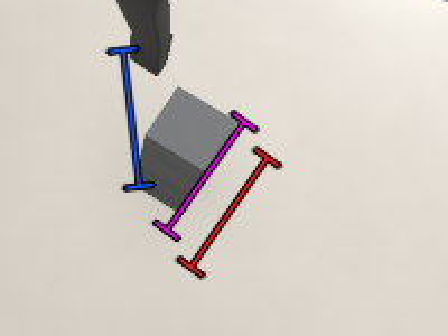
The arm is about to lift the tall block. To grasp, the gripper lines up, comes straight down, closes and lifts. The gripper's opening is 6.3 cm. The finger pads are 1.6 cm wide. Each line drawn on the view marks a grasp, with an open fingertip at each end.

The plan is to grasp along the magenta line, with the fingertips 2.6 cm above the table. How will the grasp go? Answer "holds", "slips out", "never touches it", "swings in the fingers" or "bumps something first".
holds
